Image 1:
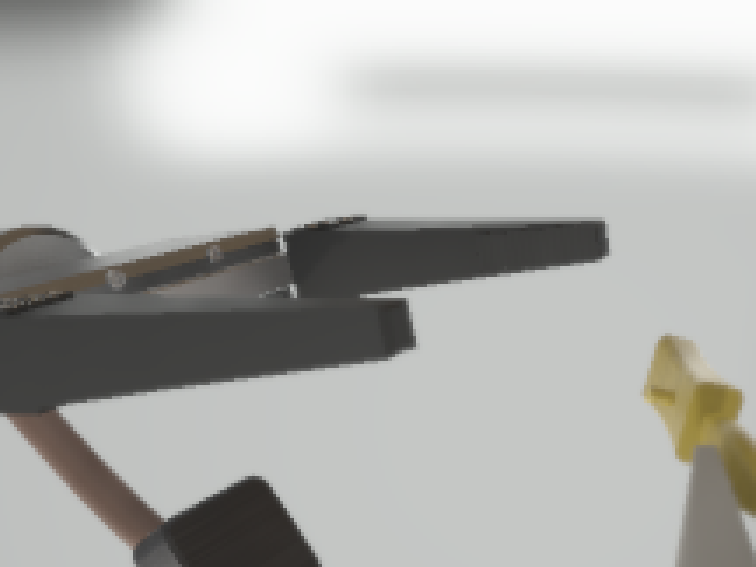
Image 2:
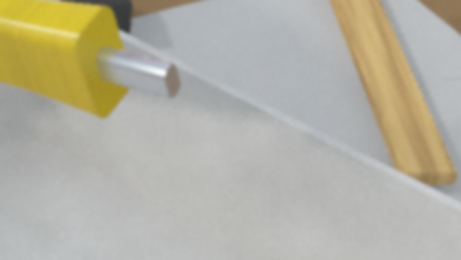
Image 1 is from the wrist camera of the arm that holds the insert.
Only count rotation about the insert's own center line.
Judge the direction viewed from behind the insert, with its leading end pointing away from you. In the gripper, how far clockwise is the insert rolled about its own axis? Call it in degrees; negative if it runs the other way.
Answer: 14
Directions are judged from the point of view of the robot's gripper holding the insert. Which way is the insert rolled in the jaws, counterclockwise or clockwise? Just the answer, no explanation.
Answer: clockwise
